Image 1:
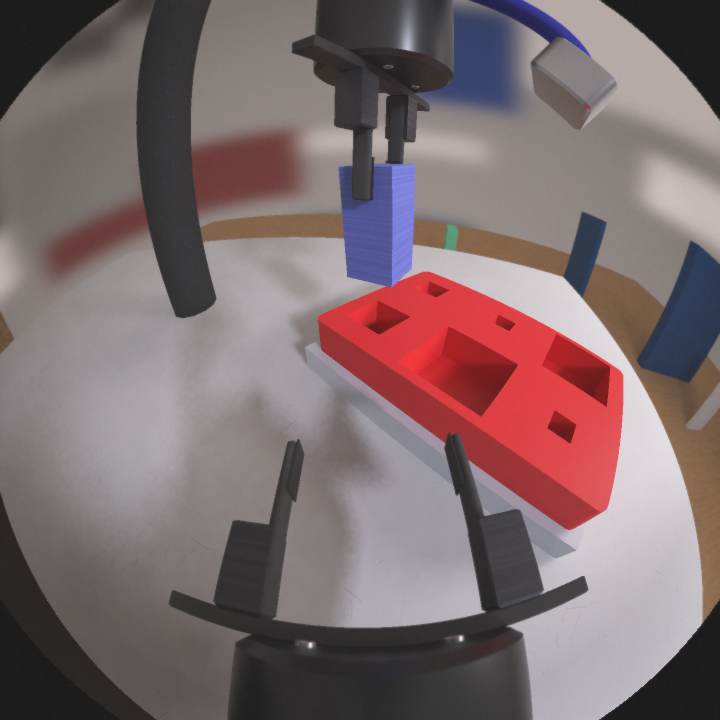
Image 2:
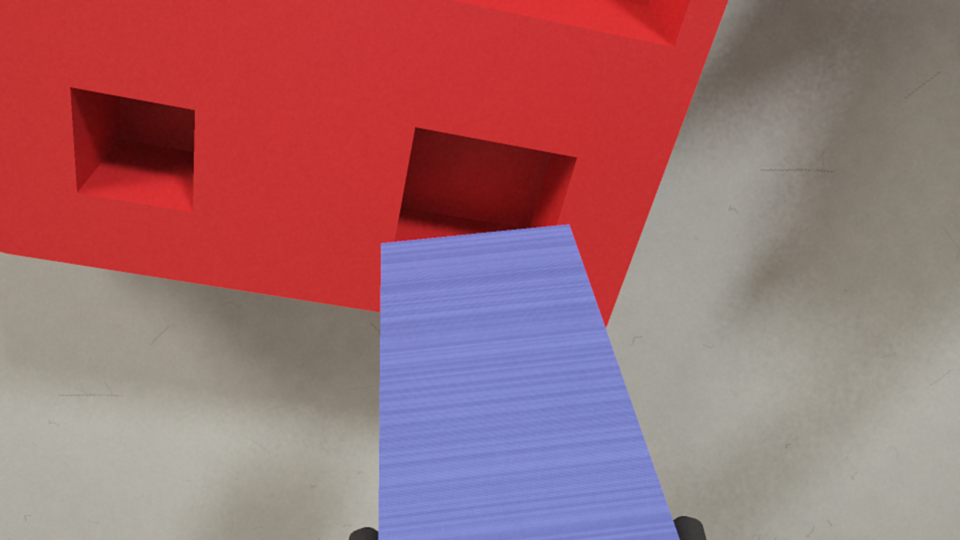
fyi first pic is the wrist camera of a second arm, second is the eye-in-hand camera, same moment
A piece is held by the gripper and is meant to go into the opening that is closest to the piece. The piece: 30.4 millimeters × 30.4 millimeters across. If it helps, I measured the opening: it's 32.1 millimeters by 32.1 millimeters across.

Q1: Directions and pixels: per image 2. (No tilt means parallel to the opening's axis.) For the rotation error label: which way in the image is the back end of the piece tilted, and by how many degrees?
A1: Right, 4.3°

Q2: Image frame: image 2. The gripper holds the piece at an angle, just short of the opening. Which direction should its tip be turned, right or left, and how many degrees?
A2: Right, 4.3 degrees

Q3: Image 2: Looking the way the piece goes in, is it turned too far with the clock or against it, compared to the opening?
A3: Against it
